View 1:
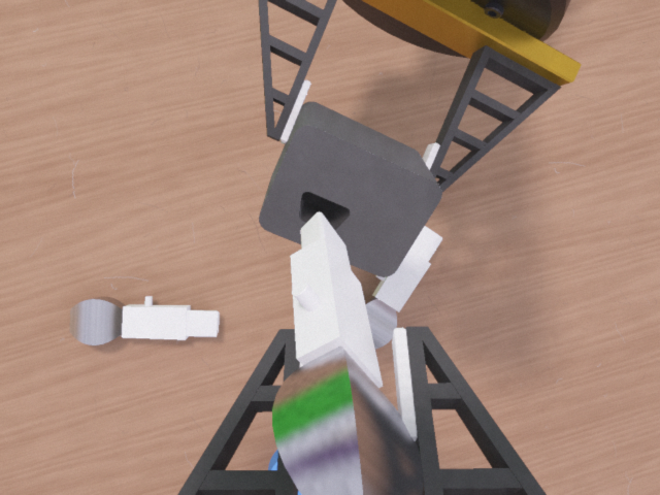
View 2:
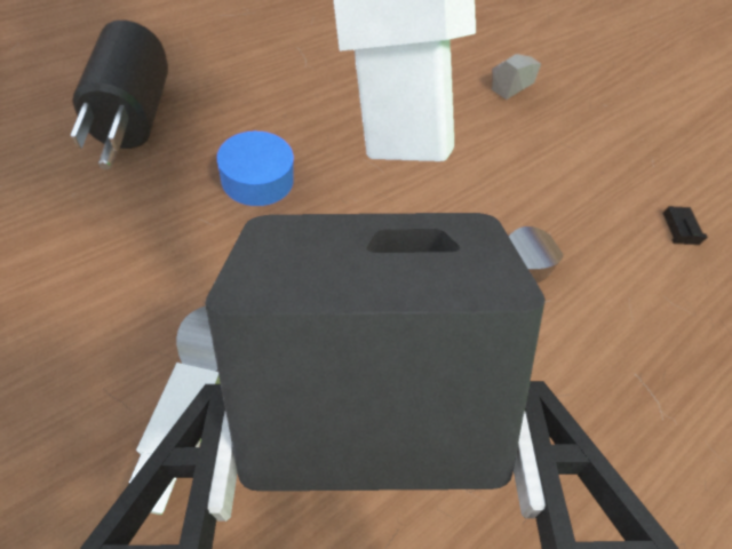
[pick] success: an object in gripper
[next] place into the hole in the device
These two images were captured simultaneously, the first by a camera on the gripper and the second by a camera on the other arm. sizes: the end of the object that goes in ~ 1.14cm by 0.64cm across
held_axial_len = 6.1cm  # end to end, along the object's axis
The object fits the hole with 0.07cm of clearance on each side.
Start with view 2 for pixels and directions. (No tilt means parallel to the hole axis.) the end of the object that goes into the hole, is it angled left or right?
right
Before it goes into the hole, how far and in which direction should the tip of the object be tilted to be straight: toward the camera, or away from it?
1.8° away from the camera
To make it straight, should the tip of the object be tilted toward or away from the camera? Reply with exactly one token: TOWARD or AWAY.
AWAY
